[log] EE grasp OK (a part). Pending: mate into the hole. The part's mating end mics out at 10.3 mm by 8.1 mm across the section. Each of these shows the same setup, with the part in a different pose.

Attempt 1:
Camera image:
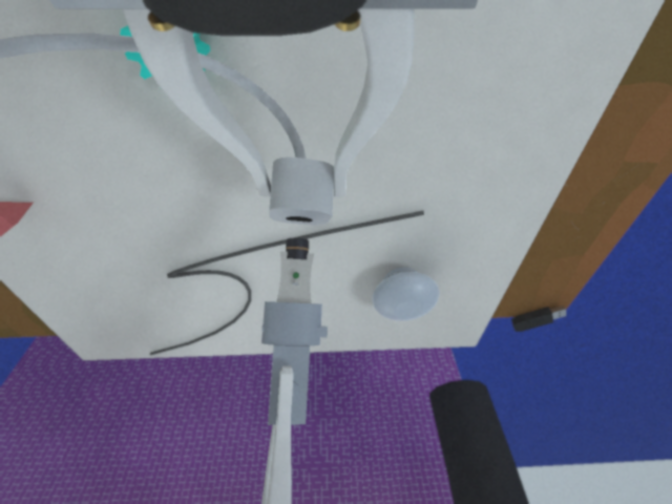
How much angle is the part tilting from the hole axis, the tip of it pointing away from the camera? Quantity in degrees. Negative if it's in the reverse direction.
0.0
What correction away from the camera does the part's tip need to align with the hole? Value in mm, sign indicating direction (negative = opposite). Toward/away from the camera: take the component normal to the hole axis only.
0
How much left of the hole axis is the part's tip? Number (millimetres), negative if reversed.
0
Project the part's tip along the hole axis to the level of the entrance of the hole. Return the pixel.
[299, 219]
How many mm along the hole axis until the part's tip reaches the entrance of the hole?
9 mm

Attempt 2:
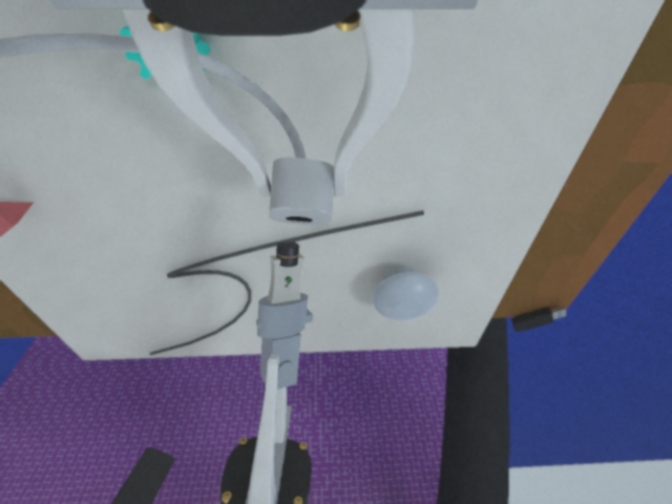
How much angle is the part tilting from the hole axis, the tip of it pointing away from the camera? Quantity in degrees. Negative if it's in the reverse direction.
-27.5
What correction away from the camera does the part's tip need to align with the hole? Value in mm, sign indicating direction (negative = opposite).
-3
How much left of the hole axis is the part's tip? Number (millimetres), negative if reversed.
+4
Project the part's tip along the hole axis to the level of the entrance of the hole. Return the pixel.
[289, 220]
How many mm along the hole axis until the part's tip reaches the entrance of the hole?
11 mm

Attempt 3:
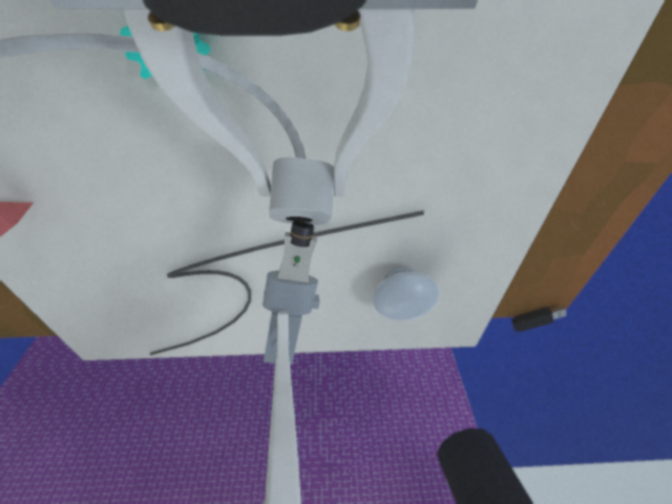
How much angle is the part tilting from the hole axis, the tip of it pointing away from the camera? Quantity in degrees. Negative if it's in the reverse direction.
-31.9
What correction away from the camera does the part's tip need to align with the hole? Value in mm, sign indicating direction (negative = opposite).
0
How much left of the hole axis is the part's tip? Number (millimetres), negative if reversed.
-2
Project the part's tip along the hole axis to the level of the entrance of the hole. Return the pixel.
[303, 220]
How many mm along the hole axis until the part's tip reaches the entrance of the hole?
2 mm

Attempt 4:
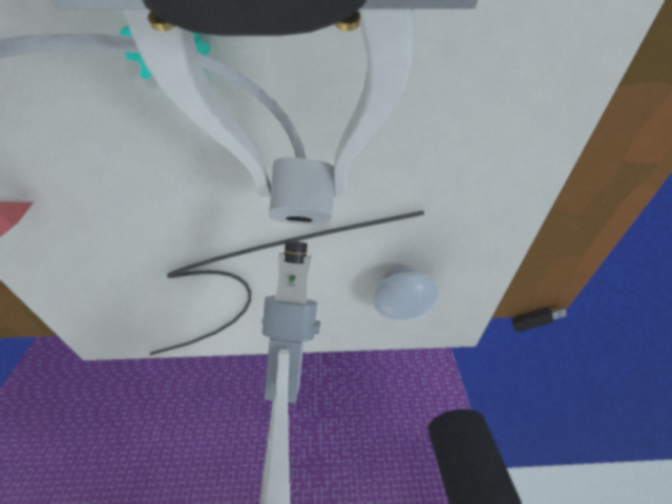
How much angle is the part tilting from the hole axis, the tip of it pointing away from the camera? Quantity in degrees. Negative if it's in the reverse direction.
-17.0
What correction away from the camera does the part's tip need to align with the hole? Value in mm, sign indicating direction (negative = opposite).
-4
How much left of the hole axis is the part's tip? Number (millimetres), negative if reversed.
+1
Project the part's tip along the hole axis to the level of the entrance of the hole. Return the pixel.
[297, 221]
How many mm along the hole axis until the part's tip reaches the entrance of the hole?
10 mm

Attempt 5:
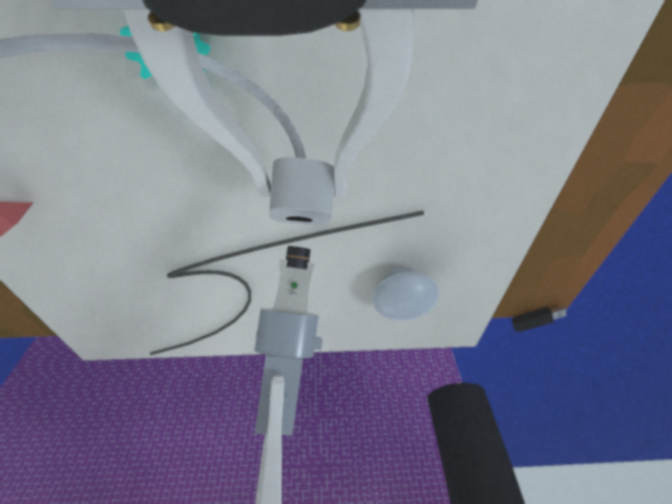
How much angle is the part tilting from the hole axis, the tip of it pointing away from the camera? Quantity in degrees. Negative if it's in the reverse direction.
-4.6
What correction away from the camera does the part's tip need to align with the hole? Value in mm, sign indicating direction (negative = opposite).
+4
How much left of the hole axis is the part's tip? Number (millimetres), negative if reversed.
-1
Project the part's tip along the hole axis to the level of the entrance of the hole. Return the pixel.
[301, 217]
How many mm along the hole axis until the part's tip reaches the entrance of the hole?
13 mm

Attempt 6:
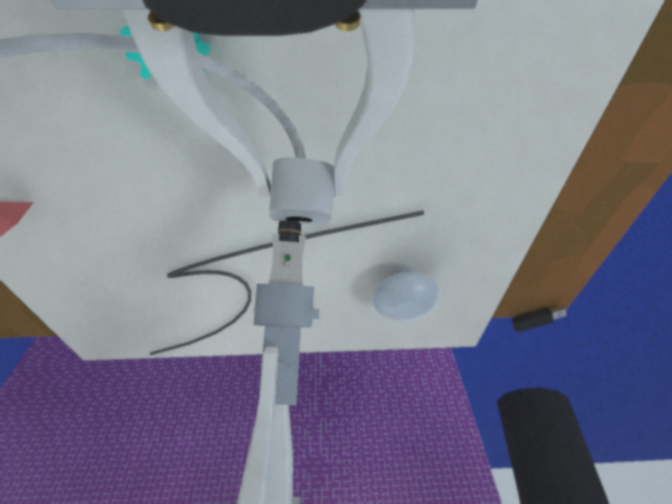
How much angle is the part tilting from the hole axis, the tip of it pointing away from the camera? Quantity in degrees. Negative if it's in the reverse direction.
0.0
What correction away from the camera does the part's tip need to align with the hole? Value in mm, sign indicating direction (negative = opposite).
0
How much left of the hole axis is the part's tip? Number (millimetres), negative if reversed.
+4
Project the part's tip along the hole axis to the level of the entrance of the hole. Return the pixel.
[290, 218]
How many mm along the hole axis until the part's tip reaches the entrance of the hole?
2 mm

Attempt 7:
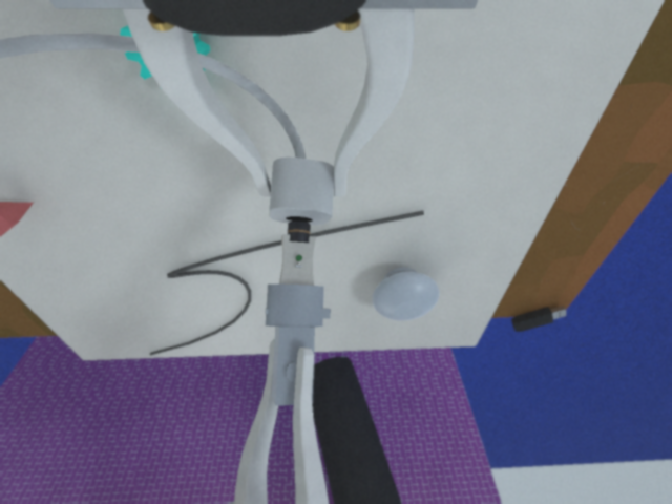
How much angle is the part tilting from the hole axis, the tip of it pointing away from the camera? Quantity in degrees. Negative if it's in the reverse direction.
+1.0
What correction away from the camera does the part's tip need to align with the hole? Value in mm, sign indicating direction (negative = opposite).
-1
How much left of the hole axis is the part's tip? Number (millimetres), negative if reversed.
0
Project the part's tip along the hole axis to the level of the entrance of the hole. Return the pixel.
[299, 219]
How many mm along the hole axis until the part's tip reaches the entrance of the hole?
2 mm

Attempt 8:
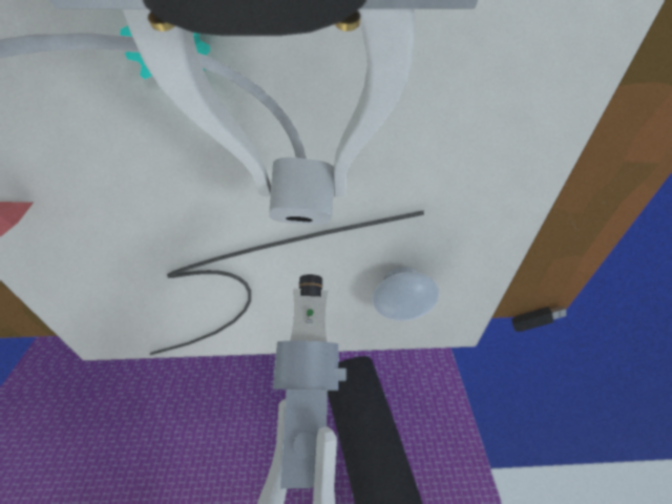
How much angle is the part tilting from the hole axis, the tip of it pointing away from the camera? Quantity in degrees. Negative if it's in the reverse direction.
+15.0
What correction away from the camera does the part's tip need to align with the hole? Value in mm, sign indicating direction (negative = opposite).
+1
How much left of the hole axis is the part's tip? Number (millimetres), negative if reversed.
-7
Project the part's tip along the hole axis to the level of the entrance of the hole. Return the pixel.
[314, 220]
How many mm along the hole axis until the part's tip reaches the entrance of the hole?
26 mm
